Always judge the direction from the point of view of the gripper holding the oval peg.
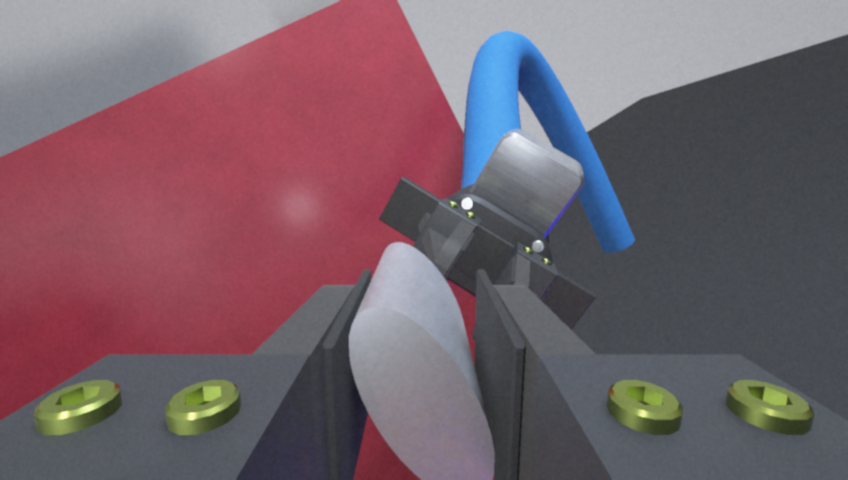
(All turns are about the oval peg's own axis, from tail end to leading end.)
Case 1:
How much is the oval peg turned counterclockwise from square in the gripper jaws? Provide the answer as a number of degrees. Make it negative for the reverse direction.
28.6

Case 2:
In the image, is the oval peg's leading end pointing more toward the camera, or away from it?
away

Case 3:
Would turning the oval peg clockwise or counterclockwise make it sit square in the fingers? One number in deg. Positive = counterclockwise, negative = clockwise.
-28.6
